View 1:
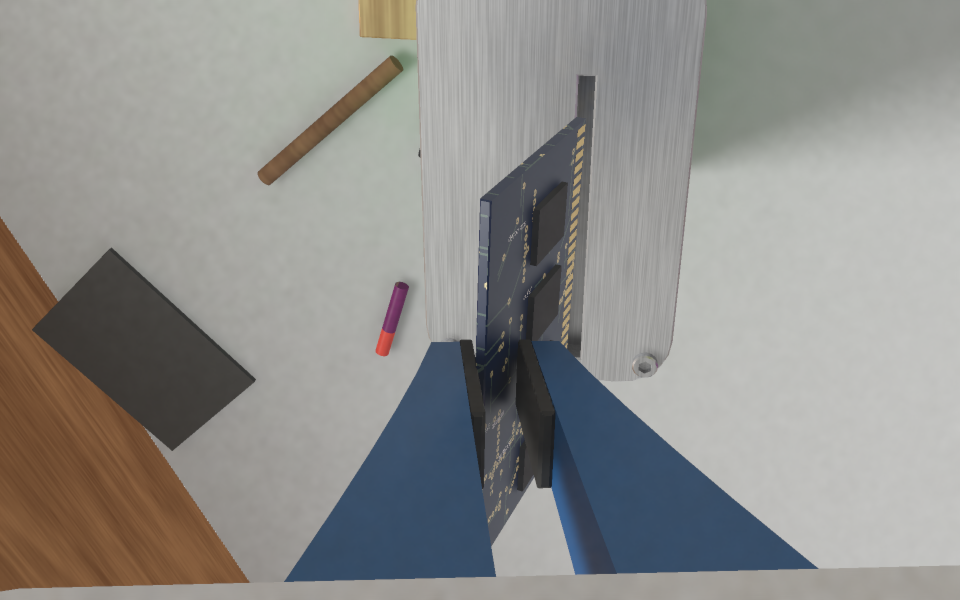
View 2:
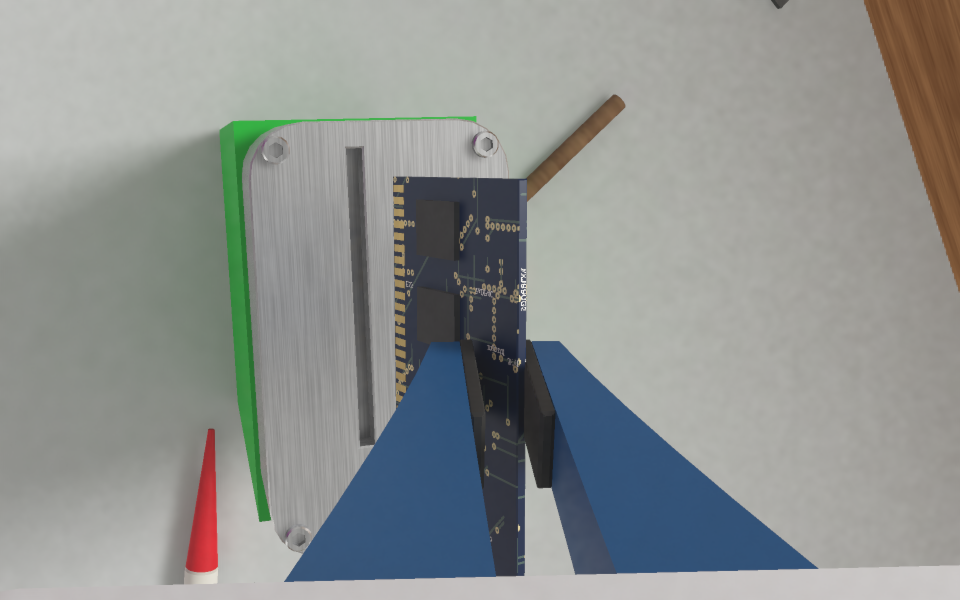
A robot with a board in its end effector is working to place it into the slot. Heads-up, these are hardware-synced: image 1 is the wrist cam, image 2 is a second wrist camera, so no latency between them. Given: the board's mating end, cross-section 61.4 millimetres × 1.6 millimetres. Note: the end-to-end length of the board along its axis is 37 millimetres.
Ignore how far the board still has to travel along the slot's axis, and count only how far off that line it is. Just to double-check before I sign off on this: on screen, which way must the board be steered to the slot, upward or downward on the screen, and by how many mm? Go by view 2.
Upward, 4 mm
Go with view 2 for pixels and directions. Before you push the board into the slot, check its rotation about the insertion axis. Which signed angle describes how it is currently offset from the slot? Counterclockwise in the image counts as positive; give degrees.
-2°
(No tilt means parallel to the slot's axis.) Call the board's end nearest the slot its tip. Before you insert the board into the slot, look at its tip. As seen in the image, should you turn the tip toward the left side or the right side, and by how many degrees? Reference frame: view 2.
The right side, 16 degrees
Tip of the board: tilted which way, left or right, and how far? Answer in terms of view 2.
16° to the left
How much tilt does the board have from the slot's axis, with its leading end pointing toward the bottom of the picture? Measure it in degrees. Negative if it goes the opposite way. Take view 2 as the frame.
1
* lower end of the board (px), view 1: [567, 290]
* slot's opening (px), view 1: [579, 227]
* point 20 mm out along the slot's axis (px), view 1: [573, 269]
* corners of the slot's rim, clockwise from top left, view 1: [578, 76], [595, 76], [580, 358], [565, 357]
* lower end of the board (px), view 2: [398, 354]
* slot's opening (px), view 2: [361, 300]
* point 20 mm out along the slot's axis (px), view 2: [379, 317]
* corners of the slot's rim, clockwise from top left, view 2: [346, 148], [362, 148], [375, 445], [360, 446]
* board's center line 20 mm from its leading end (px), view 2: [458, 376]
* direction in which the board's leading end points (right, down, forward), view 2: [-0.53, -0.11, 0.84]
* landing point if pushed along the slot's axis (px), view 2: [362, 319]
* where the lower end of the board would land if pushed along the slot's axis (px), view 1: [579, 210]
